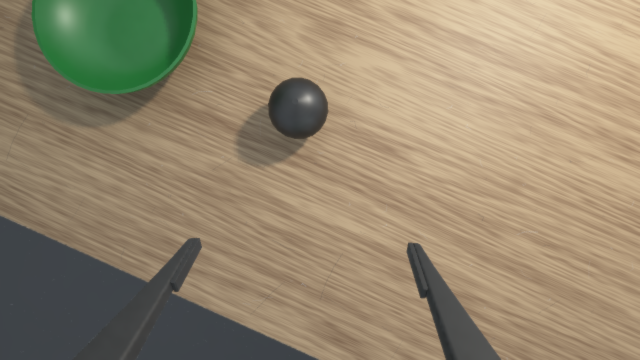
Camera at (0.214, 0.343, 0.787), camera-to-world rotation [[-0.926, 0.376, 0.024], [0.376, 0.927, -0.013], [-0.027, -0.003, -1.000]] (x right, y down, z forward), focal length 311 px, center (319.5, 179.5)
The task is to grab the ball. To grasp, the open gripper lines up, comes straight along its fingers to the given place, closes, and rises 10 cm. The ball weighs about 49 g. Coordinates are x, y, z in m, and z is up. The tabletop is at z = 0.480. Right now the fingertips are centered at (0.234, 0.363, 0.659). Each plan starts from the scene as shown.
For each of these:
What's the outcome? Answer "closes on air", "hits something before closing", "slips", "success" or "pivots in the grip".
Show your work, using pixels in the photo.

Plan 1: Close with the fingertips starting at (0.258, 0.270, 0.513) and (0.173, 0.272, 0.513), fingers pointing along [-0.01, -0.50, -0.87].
Open fingertips: (251, 122) and (341, 88)
Their height above the table: 0.033 m
Way in: clear.
The fingers overlap it by 0.023 m from their tips.
Width at the pads: 0.051 m
Once gripped, the pads press on it about 10° from head-on.
Weight: about 49 g
Center of mass: (298, 108)
The pads can hold that.
Answer: success

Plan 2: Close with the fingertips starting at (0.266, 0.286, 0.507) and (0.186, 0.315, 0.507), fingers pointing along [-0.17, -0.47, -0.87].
Open fingertips: (251, 143) and (345, 139)
Their height above the table: 0.027 m
Way in: clear.
Between the pads: nothing. They close 0.001 m to the side of it.
Answer: closes on air

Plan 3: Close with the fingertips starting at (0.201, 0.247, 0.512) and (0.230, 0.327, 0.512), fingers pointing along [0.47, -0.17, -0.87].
Open fingertips: (301, 74) and (305, 170)
Their height above the table: 0.032 m
Way in: clear.
The fingers overlap it by 0.020 m from their tips.
Width at the pads: 0.050 m
Once gripped, the pads press on it about 15° from head-on.
Weight: about 49 g
Center of mass: (298, 108)
The pads can hold that.
Answer: success
